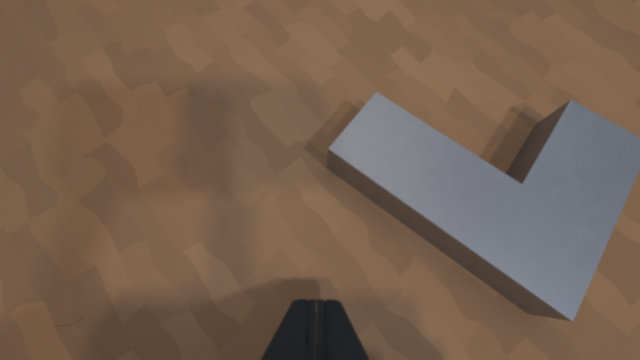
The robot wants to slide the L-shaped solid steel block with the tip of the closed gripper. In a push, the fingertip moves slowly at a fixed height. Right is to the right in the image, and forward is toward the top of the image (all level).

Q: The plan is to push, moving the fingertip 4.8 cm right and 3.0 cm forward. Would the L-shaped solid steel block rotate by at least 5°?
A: No.

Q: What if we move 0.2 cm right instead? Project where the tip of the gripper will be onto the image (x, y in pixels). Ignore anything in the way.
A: (323, 303)

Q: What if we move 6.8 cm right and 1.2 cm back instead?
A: (545, 346)

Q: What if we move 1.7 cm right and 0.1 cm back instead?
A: (372, 306)

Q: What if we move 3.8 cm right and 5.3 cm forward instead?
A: (419, 146)
